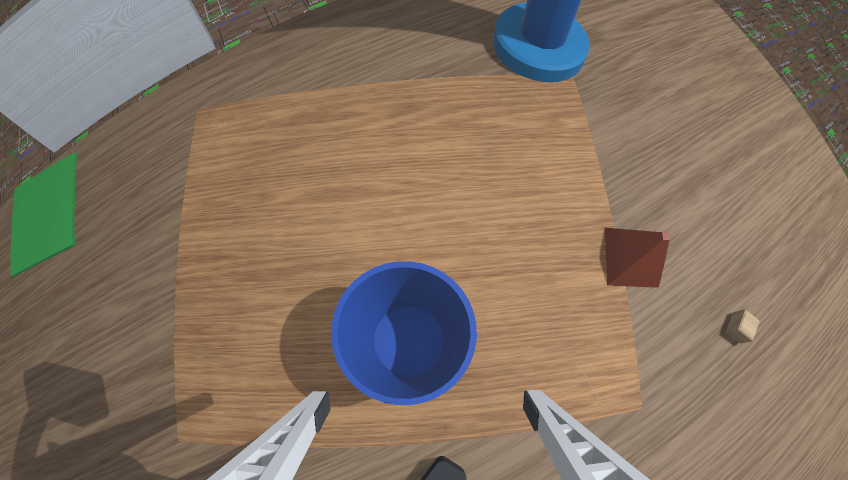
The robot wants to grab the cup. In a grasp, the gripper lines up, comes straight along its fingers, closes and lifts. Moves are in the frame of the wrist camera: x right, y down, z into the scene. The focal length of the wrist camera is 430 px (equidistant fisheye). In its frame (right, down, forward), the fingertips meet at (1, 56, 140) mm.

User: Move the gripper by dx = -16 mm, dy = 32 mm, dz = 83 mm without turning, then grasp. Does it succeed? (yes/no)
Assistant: no
